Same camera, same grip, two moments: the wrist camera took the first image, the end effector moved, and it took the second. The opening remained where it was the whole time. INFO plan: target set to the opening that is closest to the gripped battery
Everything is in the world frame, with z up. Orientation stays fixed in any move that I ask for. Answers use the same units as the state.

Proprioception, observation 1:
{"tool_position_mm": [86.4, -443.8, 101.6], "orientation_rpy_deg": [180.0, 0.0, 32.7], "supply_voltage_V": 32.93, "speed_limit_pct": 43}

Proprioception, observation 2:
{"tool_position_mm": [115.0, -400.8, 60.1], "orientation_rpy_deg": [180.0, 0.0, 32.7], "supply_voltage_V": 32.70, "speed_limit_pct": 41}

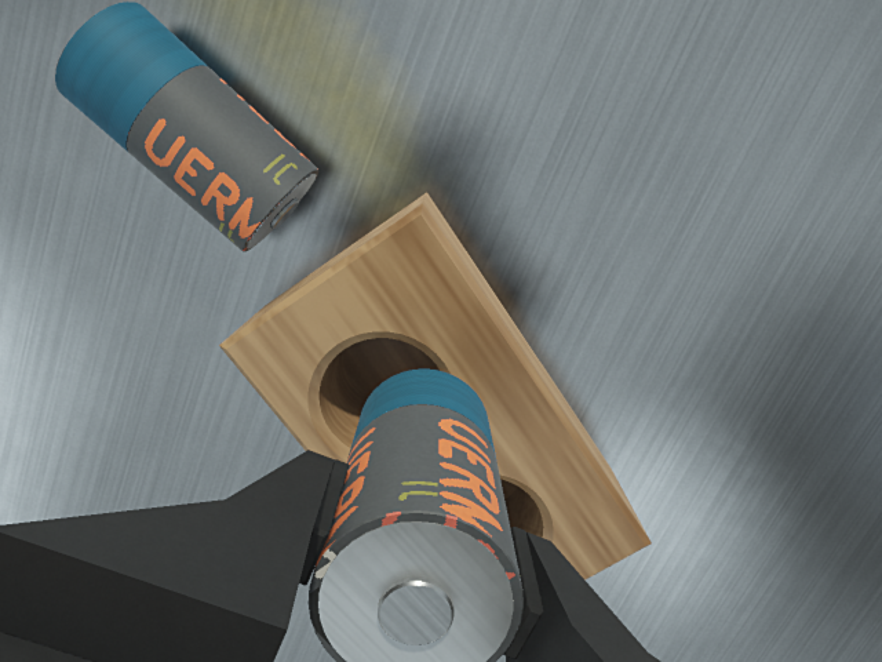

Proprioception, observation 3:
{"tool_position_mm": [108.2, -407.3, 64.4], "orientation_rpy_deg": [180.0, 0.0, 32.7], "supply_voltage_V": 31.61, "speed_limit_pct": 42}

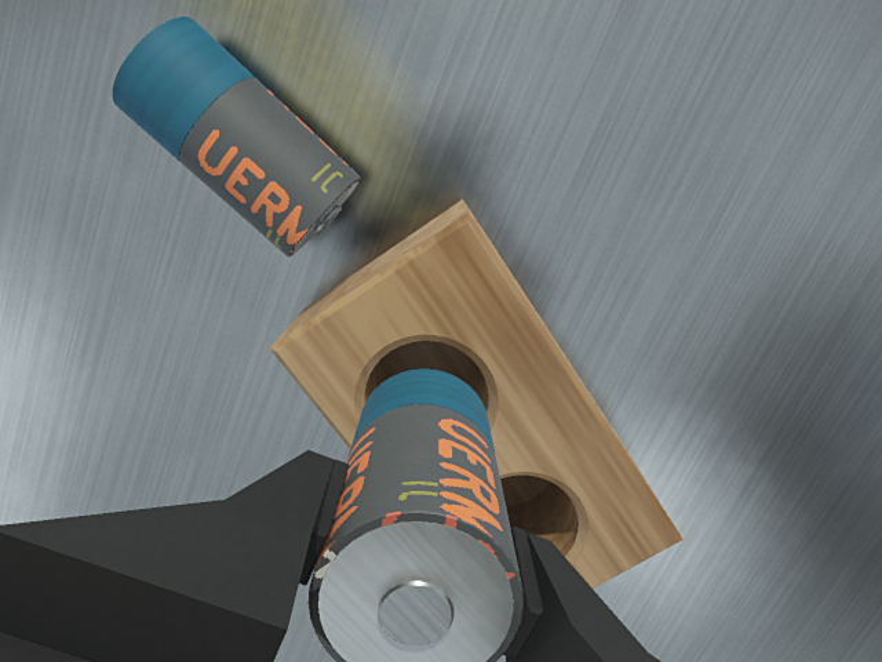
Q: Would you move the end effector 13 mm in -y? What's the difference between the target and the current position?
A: [0.0, -13.0, 0.0]
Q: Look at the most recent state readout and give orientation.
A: [180.0, 0.0, 32.7]
